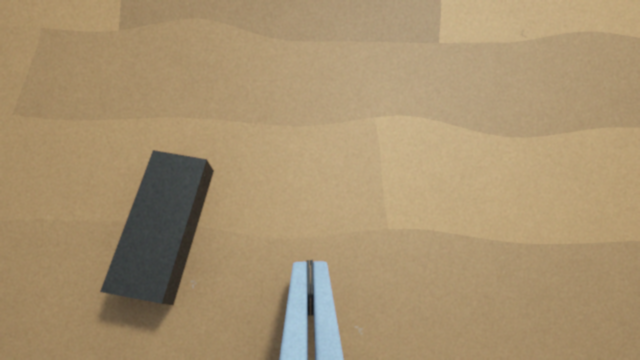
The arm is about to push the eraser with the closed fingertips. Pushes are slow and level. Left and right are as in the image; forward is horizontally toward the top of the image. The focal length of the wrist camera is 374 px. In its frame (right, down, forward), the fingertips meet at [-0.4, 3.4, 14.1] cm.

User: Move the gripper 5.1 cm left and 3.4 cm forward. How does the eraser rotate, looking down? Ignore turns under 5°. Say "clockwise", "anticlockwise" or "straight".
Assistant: anticlockwise

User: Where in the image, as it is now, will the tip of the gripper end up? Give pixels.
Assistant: [185, 185]

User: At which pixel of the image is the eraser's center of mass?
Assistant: [162, 225]

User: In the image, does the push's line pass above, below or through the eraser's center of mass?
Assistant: Above it

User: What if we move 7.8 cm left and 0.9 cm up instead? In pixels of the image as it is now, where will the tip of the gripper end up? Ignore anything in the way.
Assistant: [89, 266]
